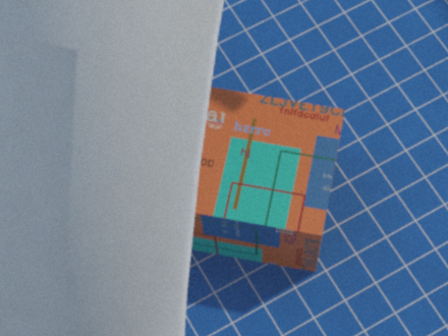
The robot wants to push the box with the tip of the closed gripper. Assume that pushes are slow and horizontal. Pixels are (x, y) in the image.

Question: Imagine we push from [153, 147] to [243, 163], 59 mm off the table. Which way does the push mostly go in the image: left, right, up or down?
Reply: right

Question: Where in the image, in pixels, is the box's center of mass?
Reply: [258, 180]

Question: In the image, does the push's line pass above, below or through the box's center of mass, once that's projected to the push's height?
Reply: Through it

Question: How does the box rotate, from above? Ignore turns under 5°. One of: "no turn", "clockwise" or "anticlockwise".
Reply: no turn
